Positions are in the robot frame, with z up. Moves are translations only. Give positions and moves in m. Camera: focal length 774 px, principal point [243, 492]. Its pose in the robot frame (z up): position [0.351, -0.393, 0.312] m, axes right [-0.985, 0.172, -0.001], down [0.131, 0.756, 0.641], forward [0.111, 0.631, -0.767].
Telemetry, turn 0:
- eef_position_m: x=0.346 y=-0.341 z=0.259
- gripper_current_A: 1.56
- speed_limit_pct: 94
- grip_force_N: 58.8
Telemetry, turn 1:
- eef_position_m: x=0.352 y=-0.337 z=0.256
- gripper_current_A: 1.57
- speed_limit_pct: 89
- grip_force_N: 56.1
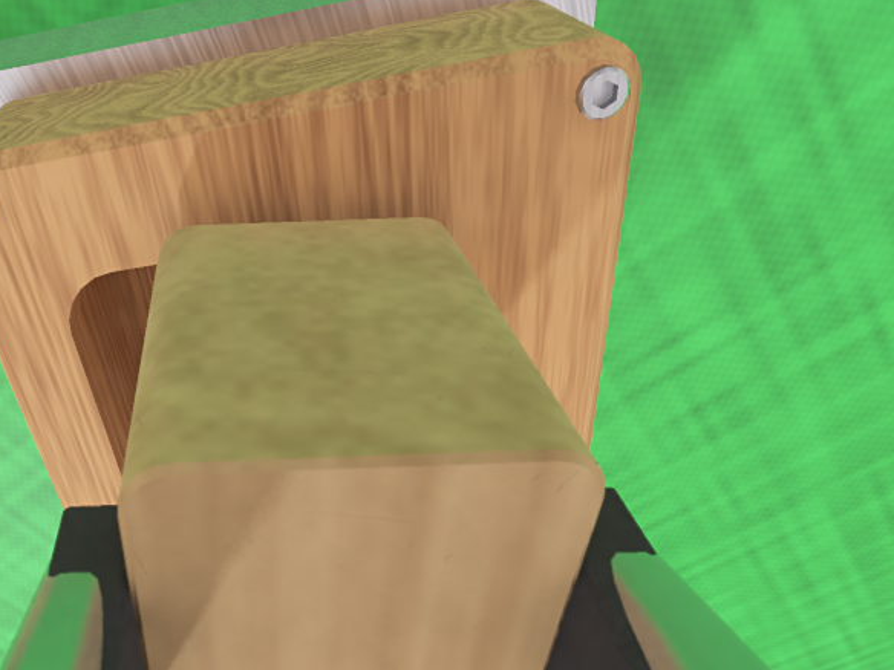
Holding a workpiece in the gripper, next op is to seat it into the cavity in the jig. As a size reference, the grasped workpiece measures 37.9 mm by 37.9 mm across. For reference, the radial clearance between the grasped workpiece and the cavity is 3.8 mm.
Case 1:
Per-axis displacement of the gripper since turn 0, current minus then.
x=0.006 y=0.004 z=-0.003
